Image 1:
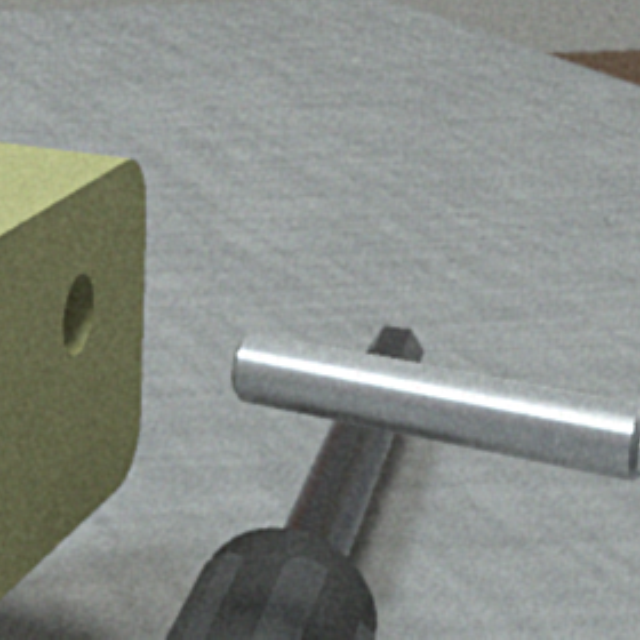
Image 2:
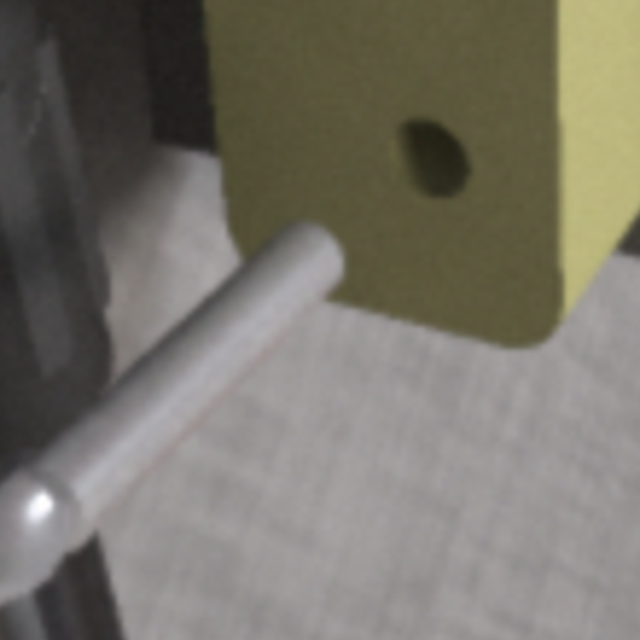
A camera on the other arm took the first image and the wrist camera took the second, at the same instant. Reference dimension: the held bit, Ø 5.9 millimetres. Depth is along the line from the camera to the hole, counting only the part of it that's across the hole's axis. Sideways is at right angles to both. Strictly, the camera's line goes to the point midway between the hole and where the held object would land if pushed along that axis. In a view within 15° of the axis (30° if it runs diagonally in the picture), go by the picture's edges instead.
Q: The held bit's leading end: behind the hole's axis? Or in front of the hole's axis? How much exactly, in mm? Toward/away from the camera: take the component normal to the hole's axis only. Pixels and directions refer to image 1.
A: behind, 1 mm
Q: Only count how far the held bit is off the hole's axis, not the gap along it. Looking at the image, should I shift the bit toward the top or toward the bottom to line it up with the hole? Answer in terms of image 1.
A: Shift it toward the top of the image.
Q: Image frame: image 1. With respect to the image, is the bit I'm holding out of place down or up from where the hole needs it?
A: down
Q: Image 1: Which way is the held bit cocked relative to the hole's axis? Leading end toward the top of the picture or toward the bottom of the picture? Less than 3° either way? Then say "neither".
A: neither
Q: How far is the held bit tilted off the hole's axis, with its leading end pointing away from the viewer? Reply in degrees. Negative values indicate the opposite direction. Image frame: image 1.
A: 4
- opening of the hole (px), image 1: (78, 314)
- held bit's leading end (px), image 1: (241, 366)
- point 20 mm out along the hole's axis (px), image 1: (308, 353)
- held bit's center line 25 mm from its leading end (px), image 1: (557, 427)
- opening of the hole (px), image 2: (429, 159)
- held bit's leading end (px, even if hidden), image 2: (312, 252)
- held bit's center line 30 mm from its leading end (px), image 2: (53, 503)
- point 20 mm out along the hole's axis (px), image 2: (298, 302)
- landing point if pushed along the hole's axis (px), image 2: (406, 152)
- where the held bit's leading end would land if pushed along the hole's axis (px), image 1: (77, 337)
